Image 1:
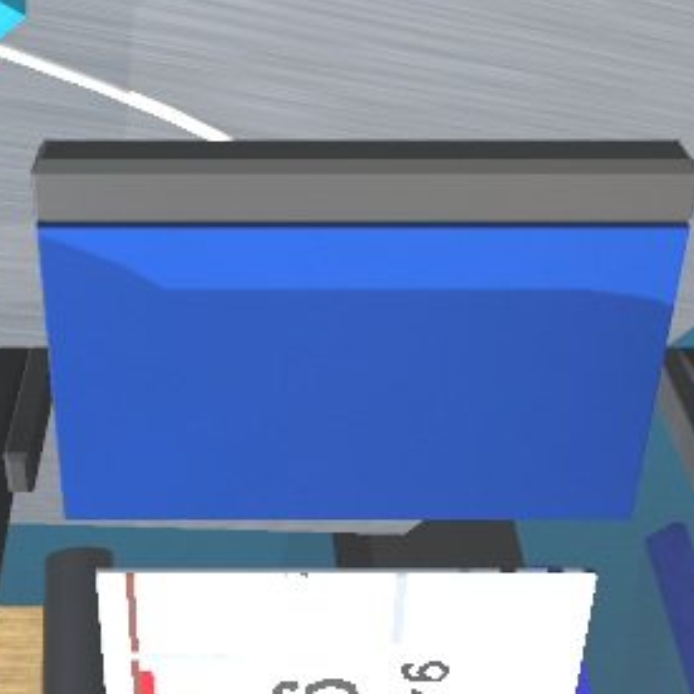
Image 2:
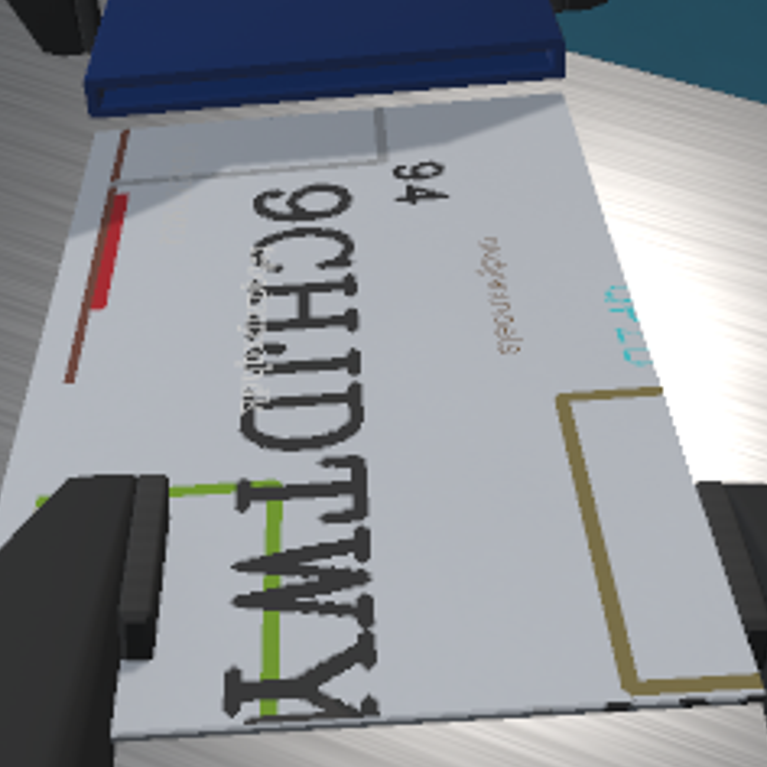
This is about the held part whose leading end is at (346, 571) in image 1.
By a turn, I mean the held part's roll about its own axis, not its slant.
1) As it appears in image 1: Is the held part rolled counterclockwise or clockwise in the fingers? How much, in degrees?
6° clockwise

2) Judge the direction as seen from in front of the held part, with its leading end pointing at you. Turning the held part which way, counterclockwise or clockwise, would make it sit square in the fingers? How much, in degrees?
6° counterclockwise

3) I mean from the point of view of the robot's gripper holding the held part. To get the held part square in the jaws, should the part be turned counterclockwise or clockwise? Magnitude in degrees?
6° clockwise

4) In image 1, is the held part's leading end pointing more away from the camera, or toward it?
Toward

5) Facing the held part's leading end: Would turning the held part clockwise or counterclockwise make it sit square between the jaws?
Counterclockwise
